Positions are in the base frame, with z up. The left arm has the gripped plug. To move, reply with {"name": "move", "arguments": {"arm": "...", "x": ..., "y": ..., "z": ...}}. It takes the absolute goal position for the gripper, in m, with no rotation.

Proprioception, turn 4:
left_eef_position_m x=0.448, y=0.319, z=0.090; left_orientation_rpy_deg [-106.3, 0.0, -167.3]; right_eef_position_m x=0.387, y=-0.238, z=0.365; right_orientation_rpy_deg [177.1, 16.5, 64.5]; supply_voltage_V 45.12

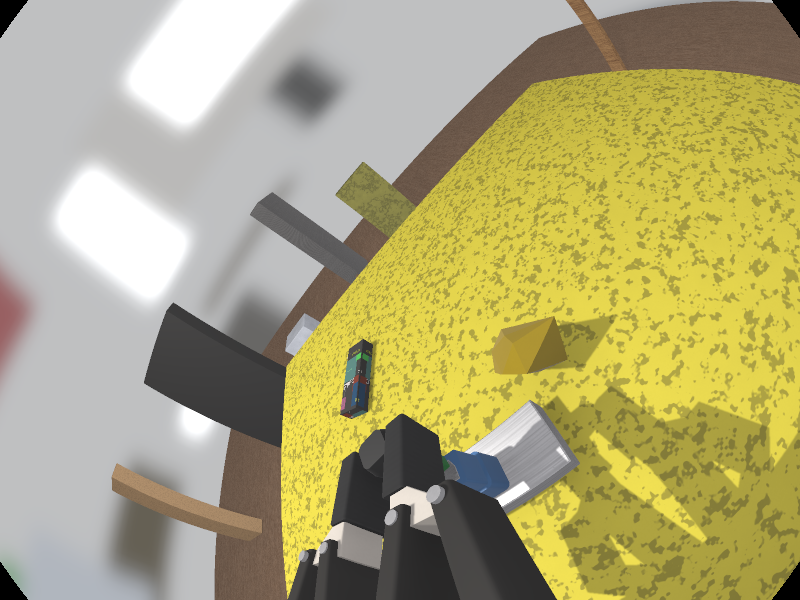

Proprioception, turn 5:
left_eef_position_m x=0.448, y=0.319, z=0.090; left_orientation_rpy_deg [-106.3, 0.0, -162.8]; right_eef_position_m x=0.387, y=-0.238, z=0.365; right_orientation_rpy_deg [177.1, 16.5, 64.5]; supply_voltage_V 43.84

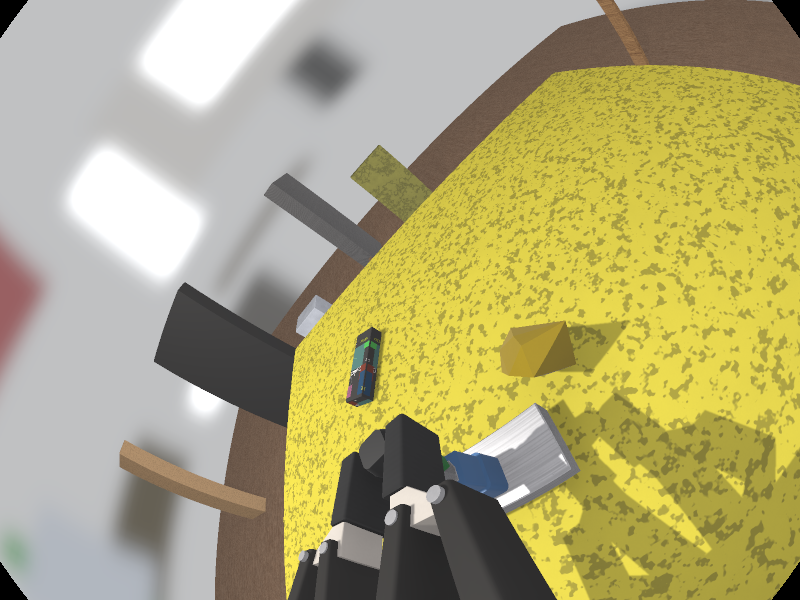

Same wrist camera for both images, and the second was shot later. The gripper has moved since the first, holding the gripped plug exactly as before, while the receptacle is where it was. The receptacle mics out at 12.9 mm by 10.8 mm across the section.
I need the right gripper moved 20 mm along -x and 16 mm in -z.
{"name": "move", "arguments": {"arm": "right", "x": 0.367, "y": -0.238, "z": 0.349}}
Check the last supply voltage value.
43.84 V
